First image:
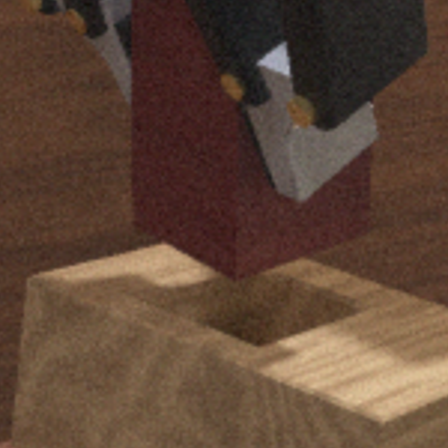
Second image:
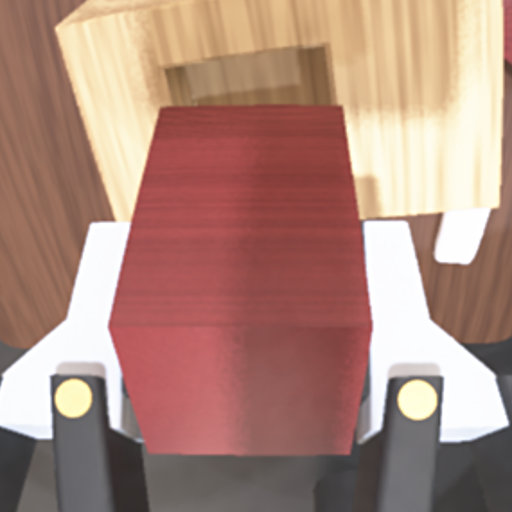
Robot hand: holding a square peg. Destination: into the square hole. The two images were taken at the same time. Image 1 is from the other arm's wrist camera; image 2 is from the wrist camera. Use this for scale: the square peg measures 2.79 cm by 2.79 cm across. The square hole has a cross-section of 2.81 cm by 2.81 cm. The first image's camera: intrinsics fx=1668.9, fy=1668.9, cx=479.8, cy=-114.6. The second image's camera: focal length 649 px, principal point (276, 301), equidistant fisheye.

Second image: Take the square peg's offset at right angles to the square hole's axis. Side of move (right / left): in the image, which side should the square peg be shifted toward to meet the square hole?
Left
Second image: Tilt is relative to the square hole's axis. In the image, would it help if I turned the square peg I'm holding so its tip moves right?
Yes
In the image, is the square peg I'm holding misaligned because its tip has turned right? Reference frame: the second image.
No
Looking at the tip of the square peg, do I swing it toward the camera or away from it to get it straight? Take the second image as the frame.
Away
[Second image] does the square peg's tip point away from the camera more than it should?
no
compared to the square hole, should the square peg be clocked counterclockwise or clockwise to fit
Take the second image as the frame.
counterclockwise
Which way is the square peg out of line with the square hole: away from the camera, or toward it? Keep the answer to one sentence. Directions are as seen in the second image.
It is out of line away from the camera.
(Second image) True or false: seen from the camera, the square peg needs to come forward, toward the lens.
True
